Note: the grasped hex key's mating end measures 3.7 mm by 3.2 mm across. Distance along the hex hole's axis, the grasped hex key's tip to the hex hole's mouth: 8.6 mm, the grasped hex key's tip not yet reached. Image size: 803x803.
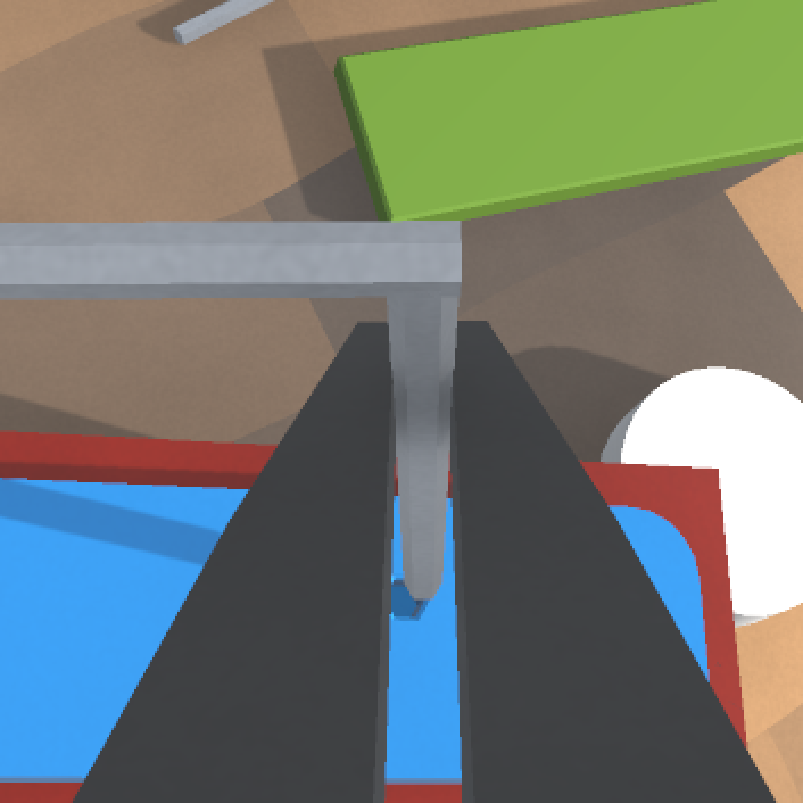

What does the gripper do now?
Tilt the grasped hex key's back end 12° right, pivoting on its leading end. Then push it straight in.
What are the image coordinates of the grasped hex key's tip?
(423,582)
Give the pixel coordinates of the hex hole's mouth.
(405,596)
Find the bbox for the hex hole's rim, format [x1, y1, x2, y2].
[386, 577, 425, 616]
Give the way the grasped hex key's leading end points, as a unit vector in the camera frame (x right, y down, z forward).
[-0.02, 0.50, 0.86]
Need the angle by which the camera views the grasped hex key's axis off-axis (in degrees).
11°
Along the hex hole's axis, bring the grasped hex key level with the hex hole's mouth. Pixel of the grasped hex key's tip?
(405,598)
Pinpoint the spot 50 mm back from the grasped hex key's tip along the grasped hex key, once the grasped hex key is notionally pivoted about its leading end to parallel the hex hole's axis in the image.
(584,440)
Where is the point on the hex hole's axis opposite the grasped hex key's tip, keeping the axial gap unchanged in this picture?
(424,580)
